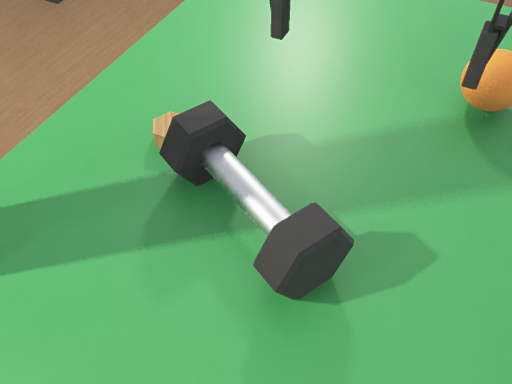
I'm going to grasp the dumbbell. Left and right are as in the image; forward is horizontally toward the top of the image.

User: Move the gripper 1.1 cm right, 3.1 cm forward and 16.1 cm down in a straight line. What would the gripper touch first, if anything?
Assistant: Nothing
